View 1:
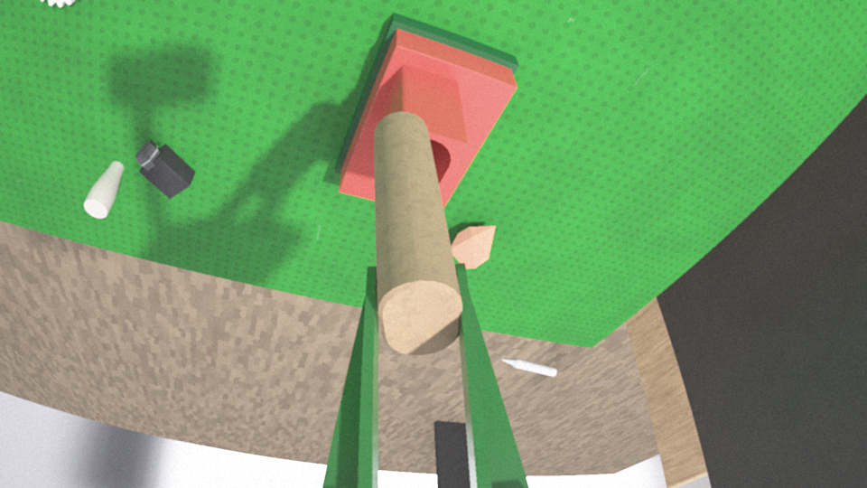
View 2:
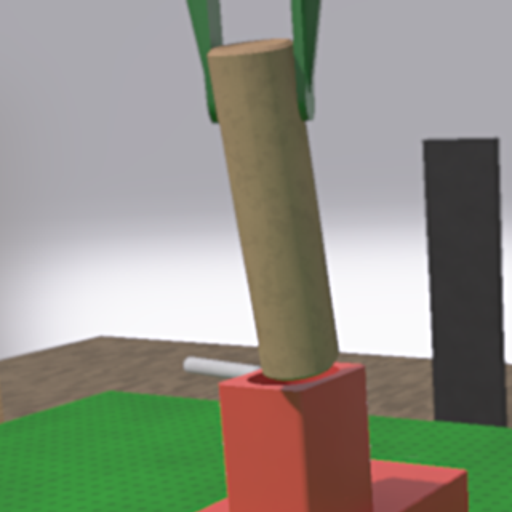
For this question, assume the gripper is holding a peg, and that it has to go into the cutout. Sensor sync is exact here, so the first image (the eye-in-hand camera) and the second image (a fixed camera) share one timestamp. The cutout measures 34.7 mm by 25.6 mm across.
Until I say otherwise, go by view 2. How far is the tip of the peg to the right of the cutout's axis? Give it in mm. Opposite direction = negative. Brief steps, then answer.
Tip at (302, 363), cutout at (294, 374)
Gap along the axis ≈ 7.8 mm
Pushed straight in, it lands at (304, 387)
Its miss has a component of 9.1 px right
Scale that way ≈ 3.12 px/mm
Offset = 9.1 / 3.12 = 2.9 mm
Answer: 2.9
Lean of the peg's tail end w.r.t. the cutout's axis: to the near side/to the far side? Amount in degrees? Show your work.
If it were straight, the peg would be seen about 79° from end-on
It's seen about 71° from end-on
Its tail end leans 79 - 71 = 8° to the near side, so its tip points to the far side
Answer: 8° to the near side
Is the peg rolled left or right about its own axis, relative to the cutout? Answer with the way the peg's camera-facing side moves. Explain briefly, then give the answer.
Across its tip, its midline runs from (270, 366) to (334, 361)
Matched to the cutout, that would run from (275, 361) to (330, 365)
So it's rolled about 23° right
Answer: right
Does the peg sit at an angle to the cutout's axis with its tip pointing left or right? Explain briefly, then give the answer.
Tip at (302, 363)
50 mm back along its center line: (277, 207)
If it were straight, that would be at (291, 203)
The difference has a component of 14.6 px left
At about 3.34 px/mm, that's 14.6 / 3.34 = 4.4 mm
Its tail end leans asin(4.4 / 50) = 5° that way, so its tip points right
Answer: right
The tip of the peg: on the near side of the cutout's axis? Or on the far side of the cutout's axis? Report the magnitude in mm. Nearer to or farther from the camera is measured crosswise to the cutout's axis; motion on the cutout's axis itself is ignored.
21.7 mm to the near side
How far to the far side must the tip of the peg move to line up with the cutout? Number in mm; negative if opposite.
21.7
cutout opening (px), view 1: (419, 167)
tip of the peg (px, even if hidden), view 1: (401, 143)
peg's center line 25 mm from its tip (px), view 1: (405, 176)
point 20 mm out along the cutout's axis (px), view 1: (420, 197)
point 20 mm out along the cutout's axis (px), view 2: (289, 315)
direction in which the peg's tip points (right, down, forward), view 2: [0.10, 0.93, 0.35]
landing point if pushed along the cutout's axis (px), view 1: (401, 132)
